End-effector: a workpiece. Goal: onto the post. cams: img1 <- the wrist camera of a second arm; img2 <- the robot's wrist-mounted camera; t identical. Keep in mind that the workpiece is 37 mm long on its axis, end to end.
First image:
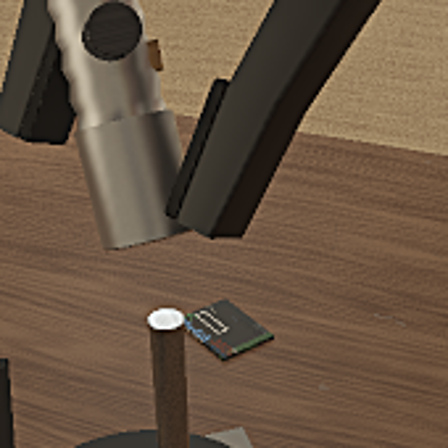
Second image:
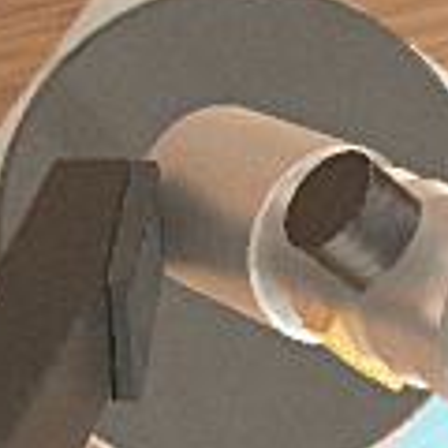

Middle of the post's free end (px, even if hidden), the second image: (197, 219)
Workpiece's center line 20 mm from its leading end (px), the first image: (118, 100)

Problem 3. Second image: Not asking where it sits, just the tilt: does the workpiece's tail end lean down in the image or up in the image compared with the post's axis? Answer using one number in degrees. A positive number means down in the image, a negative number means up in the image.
11.9

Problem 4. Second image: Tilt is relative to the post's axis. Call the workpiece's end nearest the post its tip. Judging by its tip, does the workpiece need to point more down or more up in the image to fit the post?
down
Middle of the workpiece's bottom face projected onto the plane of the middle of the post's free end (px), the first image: (157, 324)
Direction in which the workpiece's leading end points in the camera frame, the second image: [-0.55, -0.20, 0.81]

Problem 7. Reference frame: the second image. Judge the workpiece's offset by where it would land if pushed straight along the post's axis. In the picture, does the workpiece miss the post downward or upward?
It misses upward in the picture.

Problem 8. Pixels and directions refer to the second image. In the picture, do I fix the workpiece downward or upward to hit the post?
Fix it downward in the picture.
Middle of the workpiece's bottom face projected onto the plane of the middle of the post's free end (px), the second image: (198, 196)

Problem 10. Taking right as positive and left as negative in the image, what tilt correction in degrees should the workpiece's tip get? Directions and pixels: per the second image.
24.8°
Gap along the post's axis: 14.8 mm
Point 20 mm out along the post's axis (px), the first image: (159, 201)
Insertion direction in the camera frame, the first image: [0.05, 0.82, 0.57]
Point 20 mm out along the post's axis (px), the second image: (220, 221)
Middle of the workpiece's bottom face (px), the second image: (214, 195)
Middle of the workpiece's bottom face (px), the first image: (151, 238)
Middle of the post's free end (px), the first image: (166, 319)
